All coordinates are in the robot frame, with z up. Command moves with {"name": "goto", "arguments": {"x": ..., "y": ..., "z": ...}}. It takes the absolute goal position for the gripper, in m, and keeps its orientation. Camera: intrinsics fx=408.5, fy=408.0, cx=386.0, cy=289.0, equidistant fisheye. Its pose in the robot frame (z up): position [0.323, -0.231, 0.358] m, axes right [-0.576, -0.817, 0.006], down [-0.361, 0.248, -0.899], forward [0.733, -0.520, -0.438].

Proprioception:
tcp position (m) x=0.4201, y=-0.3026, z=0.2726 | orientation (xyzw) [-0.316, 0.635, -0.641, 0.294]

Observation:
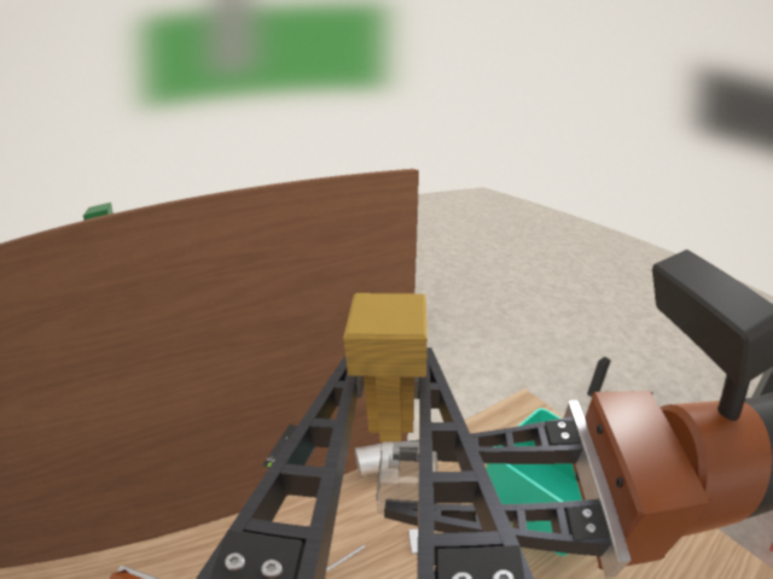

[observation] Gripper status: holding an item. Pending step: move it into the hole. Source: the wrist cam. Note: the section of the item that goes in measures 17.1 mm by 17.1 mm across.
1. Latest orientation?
[-0.316, 0.635, -0.641, 0.294]
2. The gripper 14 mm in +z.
{"name": "goto", "arguments": {"x": 0.4201, "y": -0.3026, "z": 0.2866}}
